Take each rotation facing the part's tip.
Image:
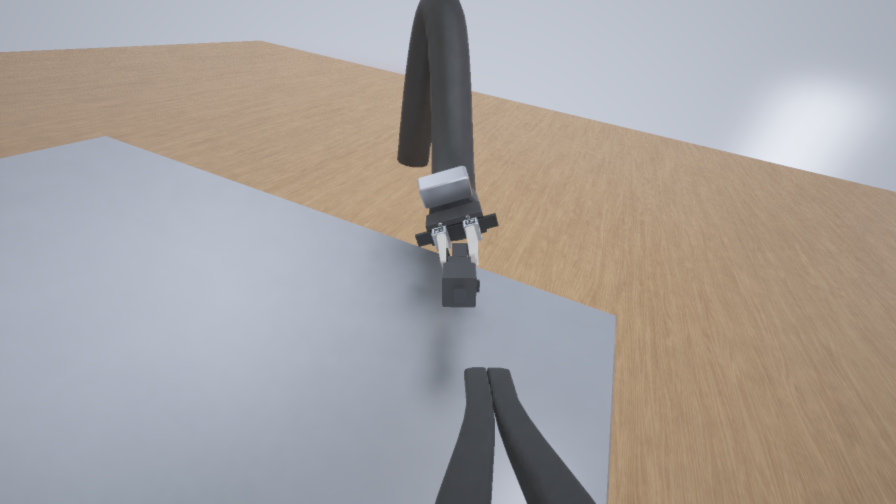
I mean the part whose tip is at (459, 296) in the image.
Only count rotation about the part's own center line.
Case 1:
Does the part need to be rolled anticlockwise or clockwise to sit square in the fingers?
Anticlockwise
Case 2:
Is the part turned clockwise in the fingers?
Yes
